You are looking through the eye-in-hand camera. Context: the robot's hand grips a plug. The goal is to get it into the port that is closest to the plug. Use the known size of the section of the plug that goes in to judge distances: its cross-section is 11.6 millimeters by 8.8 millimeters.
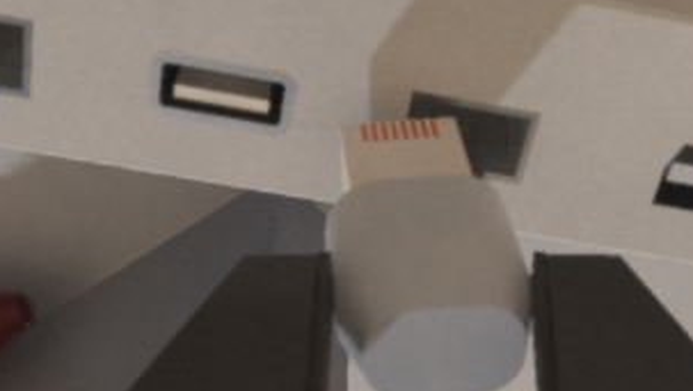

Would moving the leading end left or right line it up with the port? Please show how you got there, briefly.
Leading end at (397, 148), port at (467, 138)
Gap along the axis ≈ 3.0 mm
Pushed straight in, it lands at (397, 134)
Its miss has a component of 70.3 px left
Scale that way ≈ 9.56 px/mm
Offset = 70.3 / 9.56 = 7.4 mm
So: Right
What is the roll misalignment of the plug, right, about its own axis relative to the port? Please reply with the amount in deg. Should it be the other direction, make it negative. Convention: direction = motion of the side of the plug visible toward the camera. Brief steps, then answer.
Across its leading end, its midline runs from (340, 152) to (453, 144)
Matched to the port, that would run from (341, 141) to (451, 155)
So it's rolled about 12° left
So: -12
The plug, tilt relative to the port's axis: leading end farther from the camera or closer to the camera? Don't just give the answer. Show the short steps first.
If it were straight, the plug would be seen about 28° from end-on
It's seen about 31° from end-on
Its rear end leans 31 - 28 = 3° farther from the camera, so its leading end points closer to the camera
So: Closer
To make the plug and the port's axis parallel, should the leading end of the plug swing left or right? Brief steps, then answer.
Leading end at (397, 148)
30 mm back along its center line: (439, 328)
If it were straight, that would be at (400, 321)
The difference has a component of 38.4 px right
At about 11.97 px/mm, that's 38.4 / 11.97 = 3.2 mm
Its rear end leans asin(3.2 / 30) = 6° that way, so its leading end points left
So: Right
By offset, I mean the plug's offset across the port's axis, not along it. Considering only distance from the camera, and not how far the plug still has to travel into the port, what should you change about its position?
Move it farther from the camera
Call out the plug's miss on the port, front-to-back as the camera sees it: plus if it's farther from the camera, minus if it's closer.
-1.0 mm
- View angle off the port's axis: 28 deg
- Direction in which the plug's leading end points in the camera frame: [-0.14, -0.61, 0.78]
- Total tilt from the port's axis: 6 deg
